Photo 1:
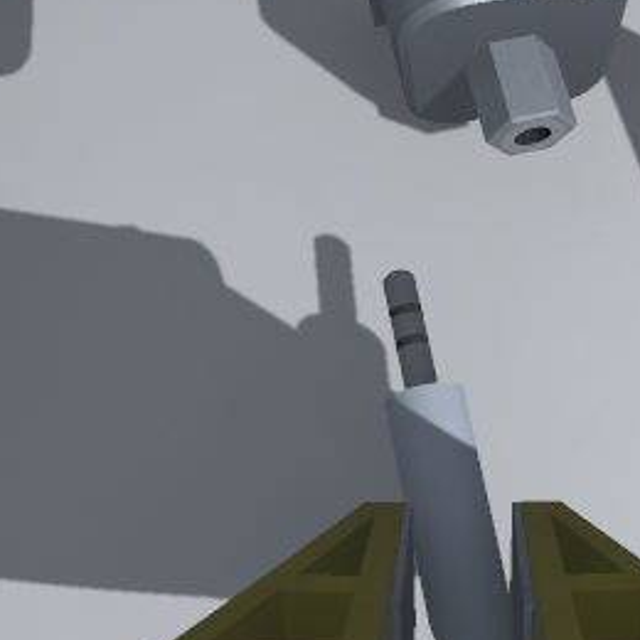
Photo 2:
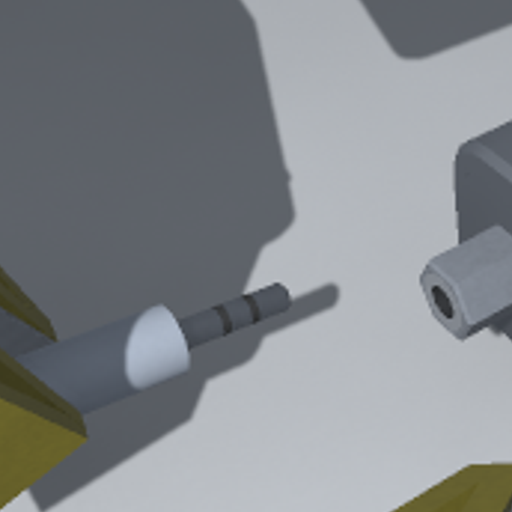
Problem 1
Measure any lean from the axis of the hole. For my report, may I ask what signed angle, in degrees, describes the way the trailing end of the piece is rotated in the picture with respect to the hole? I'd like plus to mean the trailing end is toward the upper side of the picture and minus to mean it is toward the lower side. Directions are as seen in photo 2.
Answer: +5°

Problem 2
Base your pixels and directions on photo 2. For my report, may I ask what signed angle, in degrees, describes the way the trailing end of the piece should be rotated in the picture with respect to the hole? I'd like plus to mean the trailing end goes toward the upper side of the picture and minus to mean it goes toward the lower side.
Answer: -5°

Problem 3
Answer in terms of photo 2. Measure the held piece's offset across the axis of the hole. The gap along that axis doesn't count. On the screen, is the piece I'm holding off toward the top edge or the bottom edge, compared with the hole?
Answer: top

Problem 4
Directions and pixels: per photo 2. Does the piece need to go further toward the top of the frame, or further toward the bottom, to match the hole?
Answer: Further toward the bottom

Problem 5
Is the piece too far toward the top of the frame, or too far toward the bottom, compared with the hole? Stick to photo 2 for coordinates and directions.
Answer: Too far toward the top

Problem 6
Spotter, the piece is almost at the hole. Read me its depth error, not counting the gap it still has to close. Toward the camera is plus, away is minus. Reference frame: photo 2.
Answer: -15.8 mm

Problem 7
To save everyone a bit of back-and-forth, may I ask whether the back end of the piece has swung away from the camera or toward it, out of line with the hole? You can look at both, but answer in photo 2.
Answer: Toward

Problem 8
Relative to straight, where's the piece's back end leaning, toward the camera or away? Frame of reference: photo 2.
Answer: It's leaning toward the camera.
